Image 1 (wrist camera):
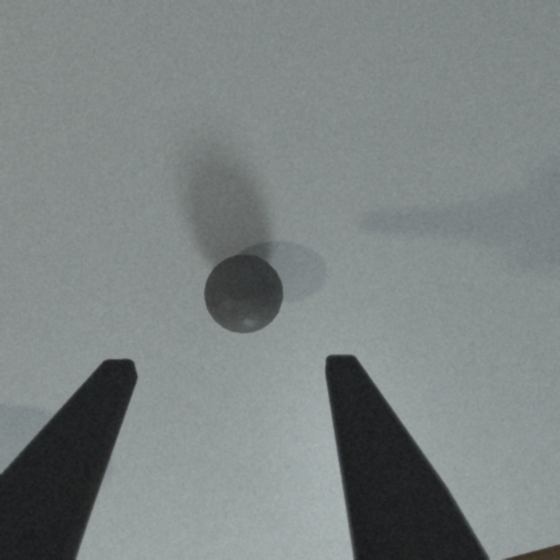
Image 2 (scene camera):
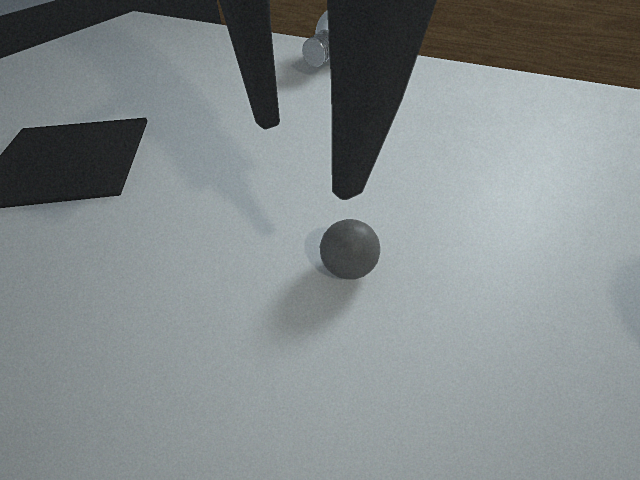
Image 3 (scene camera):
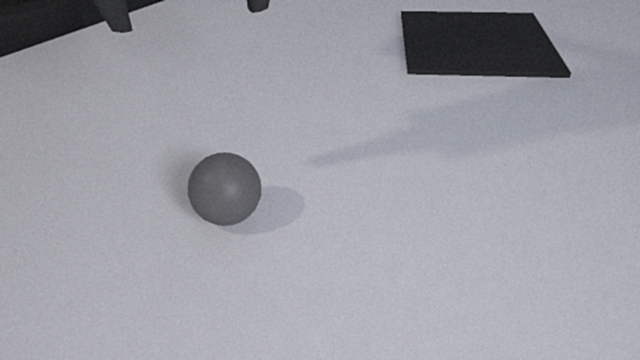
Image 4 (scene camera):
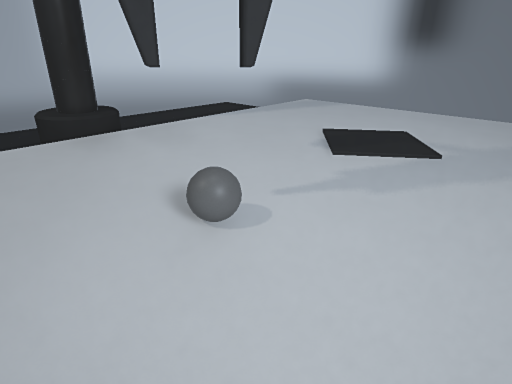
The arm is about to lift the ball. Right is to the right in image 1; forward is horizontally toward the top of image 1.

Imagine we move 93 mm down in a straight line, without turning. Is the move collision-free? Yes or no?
No
